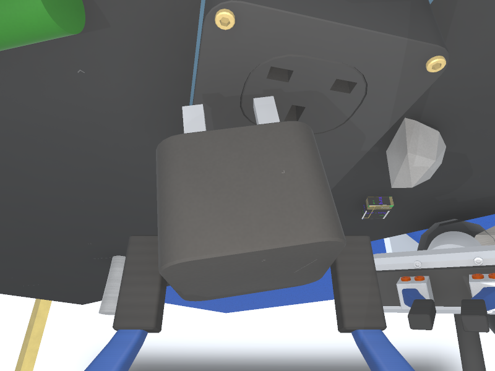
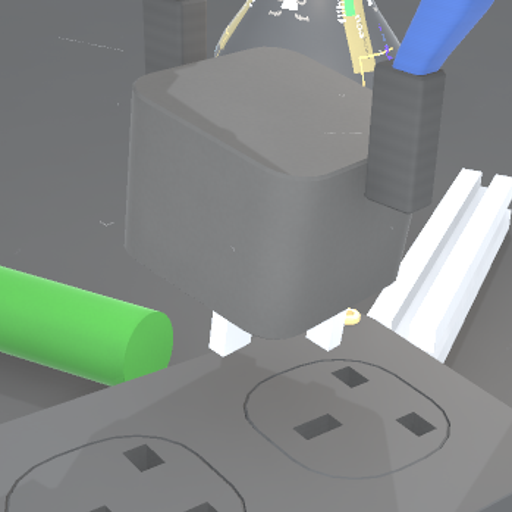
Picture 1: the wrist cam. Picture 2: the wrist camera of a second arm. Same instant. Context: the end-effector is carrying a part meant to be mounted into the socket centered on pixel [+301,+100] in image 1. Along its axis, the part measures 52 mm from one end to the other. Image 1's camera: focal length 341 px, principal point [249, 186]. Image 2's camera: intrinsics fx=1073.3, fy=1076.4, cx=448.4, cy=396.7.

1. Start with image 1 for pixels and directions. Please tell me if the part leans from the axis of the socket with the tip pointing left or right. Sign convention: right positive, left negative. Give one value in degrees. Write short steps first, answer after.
Tip at [229, 124]
50 mm back along its center line: [252, 268]
If it were straight, that would be at [223, 271]
The difference has a component of 29.4 px right
At about 3.71 px/mm, that's 29.4 / 3.71 = 7.9 mm
Its tail end leans asin(7.9 / 50) = 9° that way, so its tip points left
Answer: -9

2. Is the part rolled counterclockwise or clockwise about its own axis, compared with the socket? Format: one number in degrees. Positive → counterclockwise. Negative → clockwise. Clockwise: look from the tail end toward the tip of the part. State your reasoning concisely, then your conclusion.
Across its tip, its midline runs from [188, 129] to [271, 119]
Matched to the socket, that would run from [187, 122] to [269, 125]
So it's rolled about 13° counterclockwise
Answer: +13

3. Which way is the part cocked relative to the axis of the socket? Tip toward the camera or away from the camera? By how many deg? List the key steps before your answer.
If it were straight, the part would be seen about 51° from end-on
It's seen about 51° from end-on
Its tail end leans 51 - 51 = 0°
Answer: 0°
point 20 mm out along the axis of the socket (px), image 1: [305, 147]
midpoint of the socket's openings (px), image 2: [346, 414]
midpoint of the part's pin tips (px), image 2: [254, 334]
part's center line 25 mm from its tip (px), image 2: [269, 232]
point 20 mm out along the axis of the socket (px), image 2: [350, 331]
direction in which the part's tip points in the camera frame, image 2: [-0.22, 0.77, 0.60]
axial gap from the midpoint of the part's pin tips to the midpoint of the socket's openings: 9.8 mm
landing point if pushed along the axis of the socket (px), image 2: [255, 373]
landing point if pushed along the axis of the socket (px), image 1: [230, 101]

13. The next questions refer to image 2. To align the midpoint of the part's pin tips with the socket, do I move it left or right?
right

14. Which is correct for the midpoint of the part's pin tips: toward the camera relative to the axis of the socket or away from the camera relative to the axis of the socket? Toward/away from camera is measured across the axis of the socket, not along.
away

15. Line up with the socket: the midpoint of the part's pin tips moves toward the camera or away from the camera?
toward
